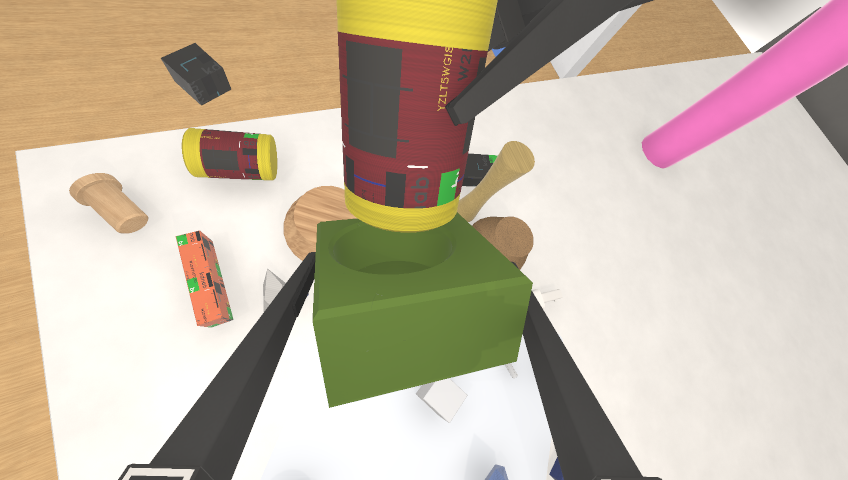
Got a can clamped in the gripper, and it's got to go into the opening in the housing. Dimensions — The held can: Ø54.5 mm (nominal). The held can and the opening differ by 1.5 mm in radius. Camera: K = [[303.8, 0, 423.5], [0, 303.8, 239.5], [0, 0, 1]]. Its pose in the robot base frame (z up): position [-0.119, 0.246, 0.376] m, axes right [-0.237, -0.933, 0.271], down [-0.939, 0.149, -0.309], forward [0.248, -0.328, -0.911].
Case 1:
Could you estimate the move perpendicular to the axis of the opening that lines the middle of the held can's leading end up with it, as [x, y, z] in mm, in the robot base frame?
[-5.0, 6.9, 5.3]
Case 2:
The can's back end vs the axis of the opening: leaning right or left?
right
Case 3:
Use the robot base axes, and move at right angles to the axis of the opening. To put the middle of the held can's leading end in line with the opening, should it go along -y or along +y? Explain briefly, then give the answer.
Move right ≈ -4.6 mm, along [-0.19, -0.96, 0.20]
Move to the far side ≈ -8.9 mm, along [0.66, -0.28, -0.70]
y: -4.6 × -0.96 + -8.9 × -0.28 = 6.9 mm
=> +y
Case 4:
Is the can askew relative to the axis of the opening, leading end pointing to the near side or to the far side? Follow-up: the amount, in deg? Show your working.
If it were straight, the can would be seen about 70° from end-on
It's seen about 62° from end-on
Its back end leans 70 - 62 = 8° to the near side, so its leading end points to the far side
=> far side, 8 deg
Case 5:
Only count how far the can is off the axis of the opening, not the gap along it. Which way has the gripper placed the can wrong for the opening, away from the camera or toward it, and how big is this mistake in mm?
Away from the camera, 8.9 mm.
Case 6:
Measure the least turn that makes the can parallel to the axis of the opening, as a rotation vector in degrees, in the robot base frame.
[-2, 9, 2]
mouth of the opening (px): [393, 240]
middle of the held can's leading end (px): [401, 204]
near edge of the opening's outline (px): [393, 271]
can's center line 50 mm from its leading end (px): [410, 94]
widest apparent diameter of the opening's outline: 119 px
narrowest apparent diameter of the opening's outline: 53 px
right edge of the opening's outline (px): [451, 238]
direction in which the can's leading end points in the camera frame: [-0.11, 0.82, 0.56]
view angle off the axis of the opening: 64 deg
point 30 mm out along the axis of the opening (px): [391, 180]
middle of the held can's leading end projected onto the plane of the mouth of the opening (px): [402, 232]
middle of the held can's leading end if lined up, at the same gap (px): [392, 211]
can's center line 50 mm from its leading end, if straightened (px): [399, 92]
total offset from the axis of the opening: 10.0 mm
